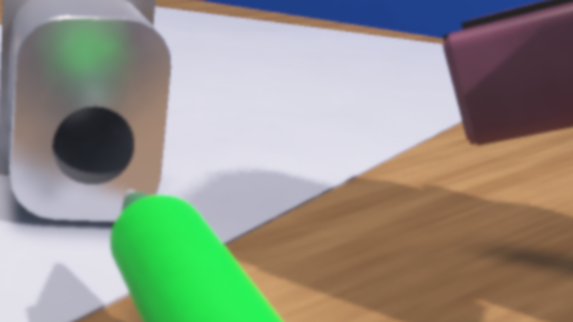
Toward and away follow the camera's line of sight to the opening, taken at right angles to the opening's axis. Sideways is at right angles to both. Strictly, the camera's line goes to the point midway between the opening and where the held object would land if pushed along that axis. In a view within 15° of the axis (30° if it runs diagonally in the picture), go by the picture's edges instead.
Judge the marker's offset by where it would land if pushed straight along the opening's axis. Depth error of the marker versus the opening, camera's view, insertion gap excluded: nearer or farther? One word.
farther
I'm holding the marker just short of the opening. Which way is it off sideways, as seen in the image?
Right.
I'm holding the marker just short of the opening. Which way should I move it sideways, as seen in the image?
Left.
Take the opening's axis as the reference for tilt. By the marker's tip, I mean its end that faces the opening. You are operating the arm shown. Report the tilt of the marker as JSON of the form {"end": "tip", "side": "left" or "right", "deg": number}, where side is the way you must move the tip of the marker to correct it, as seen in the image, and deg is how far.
{"end": "tip", "side": "right", "deg": 3}
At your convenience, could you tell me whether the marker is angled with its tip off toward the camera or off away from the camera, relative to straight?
Toward
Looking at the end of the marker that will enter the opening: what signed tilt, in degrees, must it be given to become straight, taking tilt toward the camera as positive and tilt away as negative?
-2°
